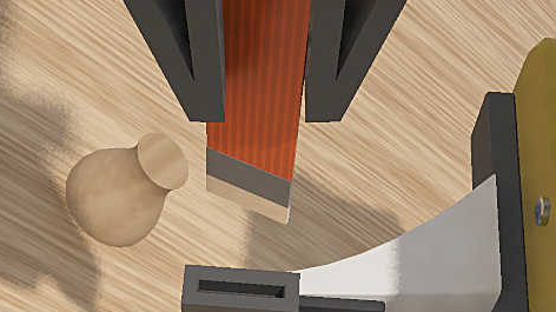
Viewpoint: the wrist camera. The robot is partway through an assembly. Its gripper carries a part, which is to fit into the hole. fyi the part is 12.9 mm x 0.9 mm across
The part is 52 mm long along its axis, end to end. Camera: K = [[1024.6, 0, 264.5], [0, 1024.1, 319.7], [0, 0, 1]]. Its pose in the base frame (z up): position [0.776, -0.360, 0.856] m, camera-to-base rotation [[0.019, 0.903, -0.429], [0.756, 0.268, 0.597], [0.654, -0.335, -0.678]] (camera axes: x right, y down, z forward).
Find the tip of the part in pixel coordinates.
(247, 205)
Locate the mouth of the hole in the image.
(241, 287)
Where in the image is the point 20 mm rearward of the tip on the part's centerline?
(251, 113)
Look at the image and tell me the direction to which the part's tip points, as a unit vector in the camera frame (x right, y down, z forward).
[-0.05, 0.49, 0.87]
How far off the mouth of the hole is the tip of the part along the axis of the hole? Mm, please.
25 mm
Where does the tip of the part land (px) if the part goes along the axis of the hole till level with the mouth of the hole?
(241, 287)
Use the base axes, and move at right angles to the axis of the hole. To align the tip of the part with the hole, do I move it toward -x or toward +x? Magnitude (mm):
0 mm
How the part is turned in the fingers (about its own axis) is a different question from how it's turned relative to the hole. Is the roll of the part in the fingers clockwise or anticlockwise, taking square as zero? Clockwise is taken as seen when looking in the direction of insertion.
Clockwise
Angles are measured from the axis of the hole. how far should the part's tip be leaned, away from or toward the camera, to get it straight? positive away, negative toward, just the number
+3°
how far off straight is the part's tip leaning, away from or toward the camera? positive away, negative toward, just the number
-3°
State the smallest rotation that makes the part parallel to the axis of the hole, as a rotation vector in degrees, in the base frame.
[0, 2, 2]
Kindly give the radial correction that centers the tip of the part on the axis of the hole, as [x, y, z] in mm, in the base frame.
[0.1, 0.0, 0.0]
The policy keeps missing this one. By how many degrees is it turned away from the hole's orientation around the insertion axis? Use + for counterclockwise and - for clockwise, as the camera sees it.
-23°
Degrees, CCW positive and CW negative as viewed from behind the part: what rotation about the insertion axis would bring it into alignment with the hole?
23°
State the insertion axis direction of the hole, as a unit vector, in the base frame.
[0.02, 0.61, -0.79]
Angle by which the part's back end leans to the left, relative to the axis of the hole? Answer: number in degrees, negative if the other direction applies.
1
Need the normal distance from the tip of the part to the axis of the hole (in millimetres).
0
